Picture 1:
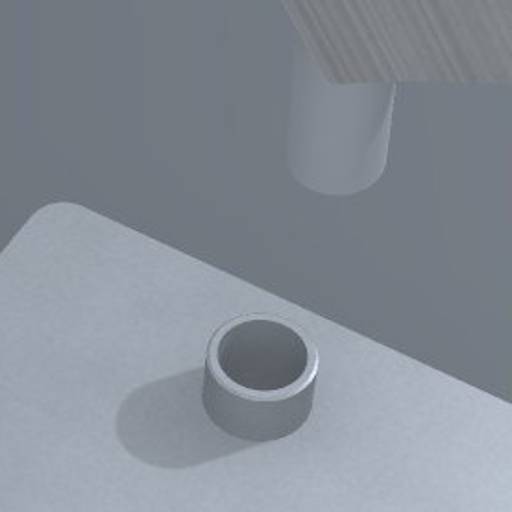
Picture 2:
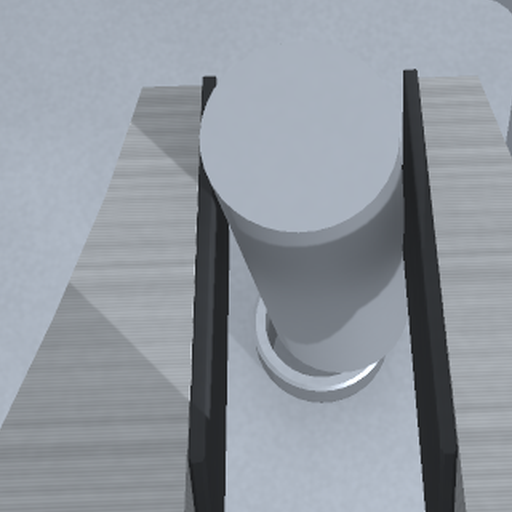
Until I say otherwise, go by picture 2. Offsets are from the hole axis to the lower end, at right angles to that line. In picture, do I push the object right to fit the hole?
No

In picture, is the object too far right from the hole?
Yes

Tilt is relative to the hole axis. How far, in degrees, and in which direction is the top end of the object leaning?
3.1° to the left

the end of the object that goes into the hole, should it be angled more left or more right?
left

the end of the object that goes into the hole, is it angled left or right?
right

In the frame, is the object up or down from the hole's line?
It's down from the line in the frame.

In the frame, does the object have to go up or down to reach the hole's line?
It has to go up in the frame.
